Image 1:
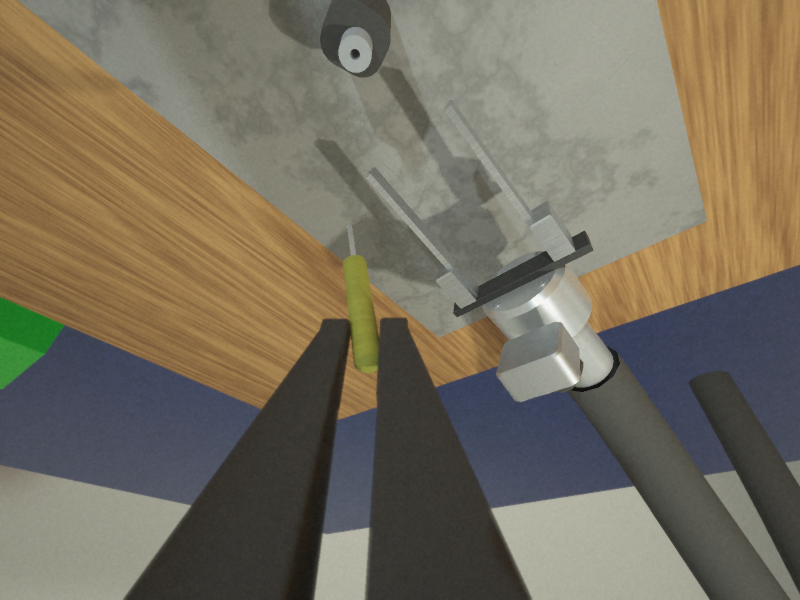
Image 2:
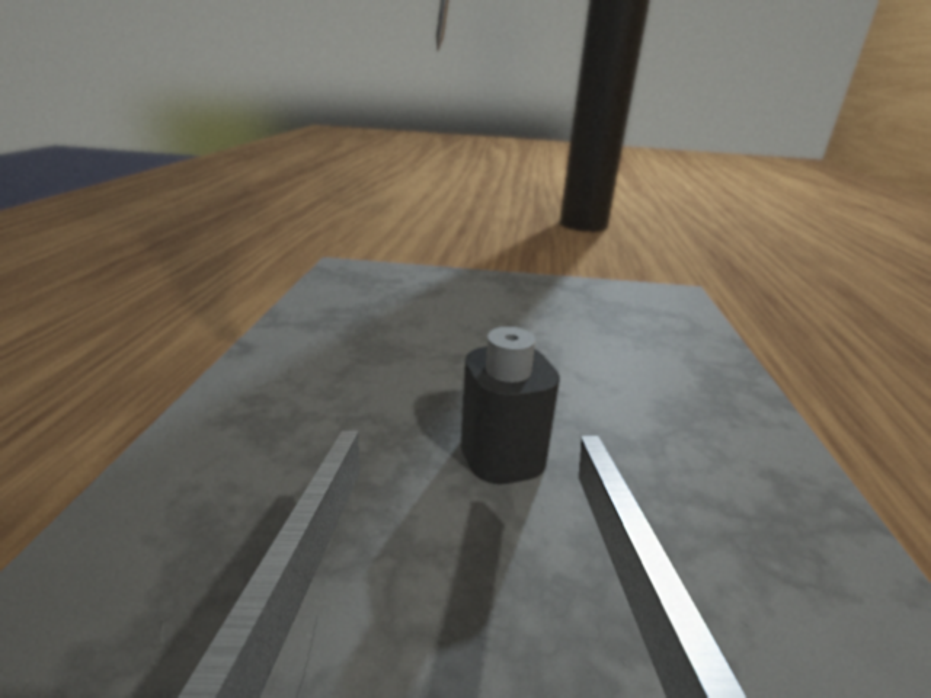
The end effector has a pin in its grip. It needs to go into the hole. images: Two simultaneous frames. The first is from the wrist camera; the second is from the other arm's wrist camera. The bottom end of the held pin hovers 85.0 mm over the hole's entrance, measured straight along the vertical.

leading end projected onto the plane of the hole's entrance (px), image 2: (432, 374)
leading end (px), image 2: (437, 52)
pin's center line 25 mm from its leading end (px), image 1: (354, 261)
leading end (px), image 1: (348, 222)
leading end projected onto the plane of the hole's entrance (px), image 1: (359, 128)

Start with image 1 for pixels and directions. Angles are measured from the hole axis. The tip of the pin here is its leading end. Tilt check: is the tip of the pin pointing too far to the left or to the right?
left

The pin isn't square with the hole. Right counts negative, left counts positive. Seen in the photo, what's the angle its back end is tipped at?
-8°
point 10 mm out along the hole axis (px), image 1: (353, 61)
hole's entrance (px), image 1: (355, 54)

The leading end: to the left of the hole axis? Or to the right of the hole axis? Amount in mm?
7.9 mm right
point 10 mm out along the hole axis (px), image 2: (514, 311)

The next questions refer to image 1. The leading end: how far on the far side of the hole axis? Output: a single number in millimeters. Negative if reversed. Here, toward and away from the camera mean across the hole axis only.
36.3

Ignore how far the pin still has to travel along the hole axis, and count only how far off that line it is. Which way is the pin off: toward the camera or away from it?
Away from the camera, 36.3 mm.
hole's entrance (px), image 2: (511, 337)

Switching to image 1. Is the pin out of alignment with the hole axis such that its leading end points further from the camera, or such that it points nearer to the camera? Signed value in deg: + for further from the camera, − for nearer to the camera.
4

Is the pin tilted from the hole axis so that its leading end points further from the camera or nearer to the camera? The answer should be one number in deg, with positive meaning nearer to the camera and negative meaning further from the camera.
-4
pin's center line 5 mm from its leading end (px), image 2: (441, 26)
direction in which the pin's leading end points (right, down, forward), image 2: [-0.18, 0.81, 0.55]

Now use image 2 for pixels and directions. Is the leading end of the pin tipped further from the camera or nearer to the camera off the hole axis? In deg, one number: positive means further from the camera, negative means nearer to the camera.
5

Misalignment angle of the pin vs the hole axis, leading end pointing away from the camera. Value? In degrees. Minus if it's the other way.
5
